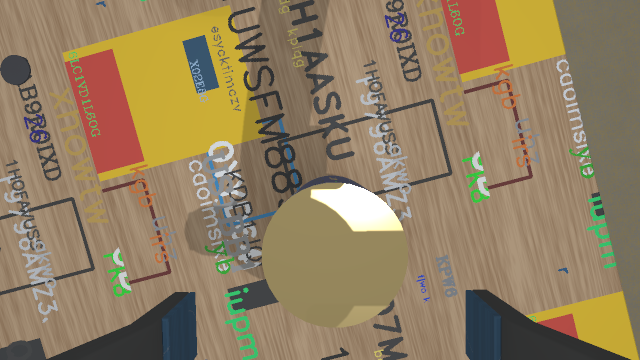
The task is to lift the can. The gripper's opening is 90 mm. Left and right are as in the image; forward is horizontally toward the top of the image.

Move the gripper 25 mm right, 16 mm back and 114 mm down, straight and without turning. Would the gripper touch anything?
Yes

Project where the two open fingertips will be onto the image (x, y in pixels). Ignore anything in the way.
(297, 271) and (437, 269)

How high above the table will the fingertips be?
58 mm
